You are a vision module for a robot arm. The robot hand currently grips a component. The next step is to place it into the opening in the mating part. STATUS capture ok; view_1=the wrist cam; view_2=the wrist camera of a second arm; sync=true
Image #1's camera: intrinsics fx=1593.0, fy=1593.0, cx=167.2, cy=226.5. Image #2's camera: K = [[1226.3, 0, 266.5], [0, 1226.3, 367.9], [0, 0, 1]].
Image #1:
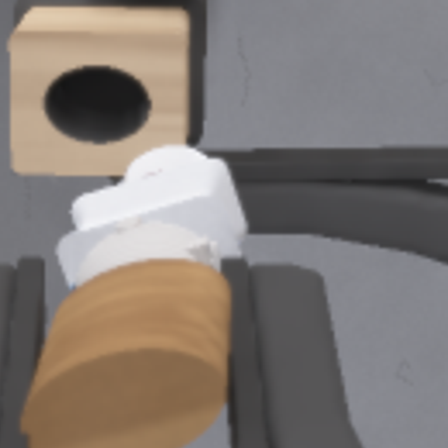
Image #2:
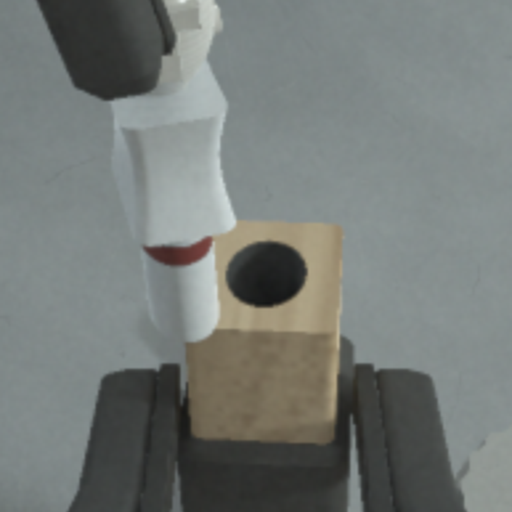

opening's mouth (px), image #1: [97, 104]
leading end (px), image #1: [167, 177]
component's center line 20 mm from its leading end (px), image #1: [152, 255]
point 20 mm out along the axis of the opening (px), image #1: [75, 164]
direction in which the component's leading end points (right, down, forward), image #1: [0.06, -0.32, 0.94]
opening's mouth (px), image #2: [266, 273]
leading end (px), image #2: [184, 313]
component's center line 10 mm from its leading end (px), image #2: [173, 211]
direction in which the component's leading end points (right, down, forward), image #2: [0.04, 0.75, 0.66]
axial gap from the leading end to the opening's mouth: 0 mm
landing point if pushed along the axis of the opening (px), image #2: [184, 316]
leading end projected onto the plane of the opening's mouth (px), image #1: [167, 176]

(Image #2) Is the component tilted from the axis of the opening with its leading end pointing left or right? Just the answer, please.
right

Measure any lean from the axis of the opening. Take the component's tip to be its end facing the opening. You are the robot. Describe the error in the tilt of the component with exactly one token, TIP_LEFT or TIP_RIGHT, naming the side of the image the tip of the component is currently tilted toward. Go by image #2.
TIP_RIGHT

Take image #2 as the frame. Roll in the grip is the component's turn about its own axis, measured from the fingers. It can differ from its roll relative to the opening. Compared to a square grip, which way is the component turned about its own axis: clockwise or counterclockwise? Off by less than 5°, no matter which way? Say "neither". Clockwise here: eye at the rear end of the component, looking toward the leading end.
counterclockwise

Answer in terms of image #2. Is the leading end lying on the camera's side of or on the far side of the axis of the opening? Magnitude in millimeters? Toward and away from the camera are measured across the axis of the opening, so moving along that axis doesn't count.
5 mm to the camera's side

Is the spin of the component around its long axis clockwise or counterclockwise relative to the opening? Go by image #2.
counterclockwise

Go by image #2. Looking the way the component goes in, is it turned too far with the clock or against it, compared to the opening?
Against it

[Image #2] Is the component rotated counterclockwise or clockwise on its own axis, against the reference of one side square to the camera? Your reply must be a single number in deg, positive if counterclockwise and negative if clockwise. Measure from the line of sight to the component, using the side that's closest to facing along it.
+8

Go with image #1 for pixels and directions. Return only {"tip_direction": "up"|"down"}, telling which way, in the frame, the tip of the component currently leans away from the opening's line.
{"tip_direction": "up"}

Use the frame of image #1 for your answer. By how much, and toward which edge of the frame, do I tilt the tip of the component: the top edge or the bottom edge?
2° toward the bottom edge

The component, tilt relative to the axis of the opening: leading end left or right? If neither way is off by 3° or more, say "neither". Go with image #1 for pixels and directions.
neither
